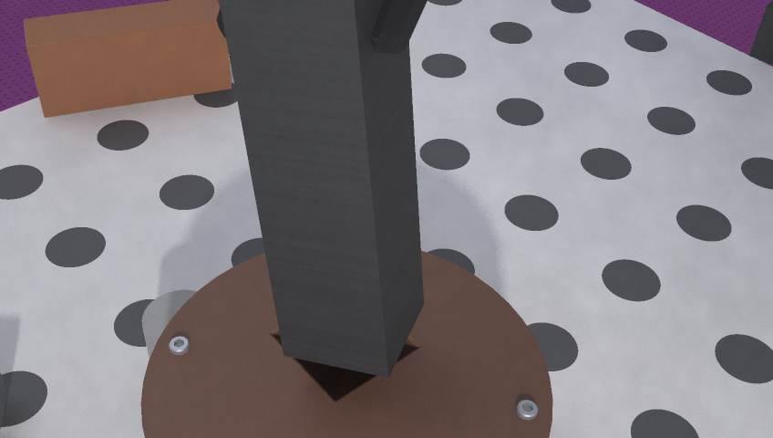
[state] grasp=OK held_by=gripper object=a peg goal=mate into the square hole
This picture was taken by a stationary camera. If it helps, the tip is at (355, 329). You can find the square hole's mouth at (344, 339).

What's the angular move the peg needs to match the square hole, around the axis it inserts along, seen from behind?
30 degrees clockwise
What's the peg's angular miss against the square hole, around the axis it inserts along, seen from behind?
30 degrees counterclockwise
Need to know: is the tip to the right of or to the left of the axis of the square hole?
right
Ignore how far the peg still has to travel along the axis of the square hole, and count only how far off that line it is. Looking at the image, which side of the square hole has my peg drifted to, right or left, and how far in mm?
Right, 3 mm
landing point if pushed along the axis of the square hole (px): (354, 358)
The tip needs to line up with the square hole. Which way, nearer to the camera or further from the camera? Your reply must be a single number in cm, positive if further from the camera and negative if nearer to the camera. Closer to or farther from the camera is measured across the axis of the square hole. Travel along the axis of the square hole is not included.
0.8
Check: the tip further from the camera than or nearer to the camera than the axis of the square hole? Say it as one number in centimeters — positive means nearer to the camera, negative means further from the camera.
0.8
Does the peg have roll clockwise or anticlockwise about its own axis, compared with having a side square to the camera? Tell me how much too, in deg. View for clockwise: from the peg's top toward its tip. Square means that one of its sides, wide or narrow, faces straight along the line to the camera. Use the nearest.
clockwise, 26 degrees
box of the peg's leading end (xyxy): [283, 286, 424, 377]
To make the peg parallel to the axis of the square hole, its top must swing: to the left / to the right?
right
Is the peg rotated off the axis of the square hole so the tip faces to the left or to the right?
right
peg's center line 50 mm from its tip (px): (339, 190)
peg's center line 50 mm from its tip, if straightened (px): (359, 203)
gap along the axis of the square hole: 1.4 cm
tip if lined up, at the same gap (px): (345, 310)
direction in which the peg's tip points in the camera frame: [0.07, 0.81, 0.58]
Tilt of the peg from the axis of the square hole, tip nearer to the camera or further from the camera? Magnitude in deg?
nearer, 7 degrees
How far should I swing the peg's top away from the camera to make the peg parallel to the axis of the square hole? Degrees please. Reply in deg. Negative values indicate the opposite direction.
-7
